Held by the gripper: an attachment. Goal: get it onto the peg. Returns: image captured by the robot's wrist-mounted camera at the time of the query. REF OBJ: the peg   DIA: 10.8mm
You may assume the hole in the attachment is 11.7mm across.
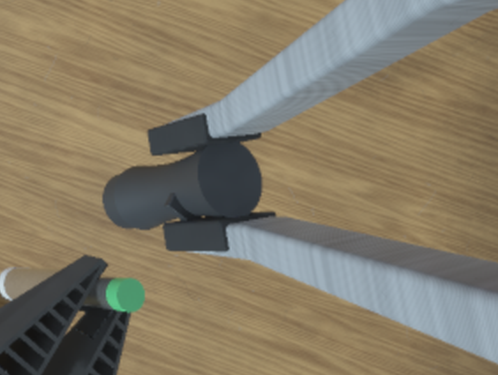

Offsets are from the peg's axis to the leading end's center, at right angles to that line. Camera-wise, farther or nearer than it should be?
Nearer
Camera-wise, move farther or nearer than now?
Farther
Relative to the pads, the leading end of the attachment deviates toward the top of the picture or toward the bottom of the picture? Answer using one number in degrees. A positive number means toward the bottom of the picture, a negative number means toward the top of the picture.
3
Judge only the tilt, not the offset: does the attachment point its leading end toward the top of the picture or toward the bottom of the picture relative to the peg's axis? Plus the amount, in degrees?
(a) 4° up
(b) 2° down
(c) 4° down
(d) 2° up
b
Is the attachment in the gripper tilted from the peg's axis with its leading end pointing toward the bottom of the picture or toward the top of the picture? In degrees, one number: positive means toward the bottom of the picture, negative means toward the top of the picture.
2
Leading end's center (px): x=126, y=201
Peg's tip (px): x=131, y=295
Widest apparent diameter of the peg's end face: 34 px
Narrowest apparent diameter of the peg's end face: 28 px
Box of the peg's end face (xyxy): [116, 278, 144, 312]
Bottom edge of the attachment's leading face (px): x=128, y=229
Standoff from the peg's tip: 21.3 mm
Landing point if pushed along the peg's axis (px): x=89, y=206
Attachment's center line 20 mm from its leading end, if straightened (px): x=169, y=194
